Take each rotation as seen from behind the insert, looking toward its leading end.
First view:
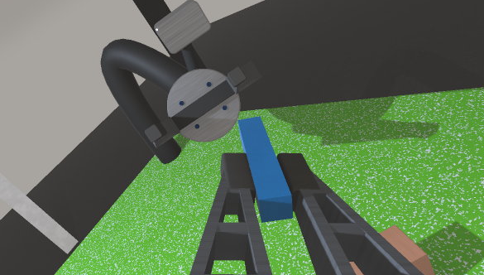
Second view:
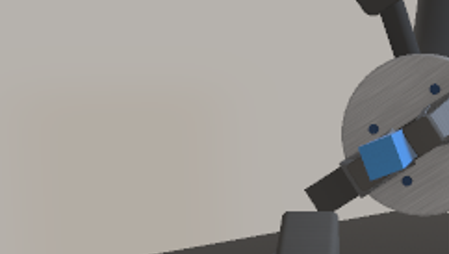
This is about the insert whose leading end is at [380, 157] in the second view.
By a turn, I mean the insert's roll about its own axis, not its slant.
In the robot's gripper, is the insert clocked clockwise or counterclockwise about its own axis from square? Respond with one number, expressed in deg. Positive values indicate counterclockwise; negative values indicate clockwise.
12.1
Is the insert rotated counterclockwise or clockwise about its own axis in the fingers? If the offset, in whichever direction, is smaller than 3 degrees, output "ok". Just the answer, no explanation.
Counterclockwise
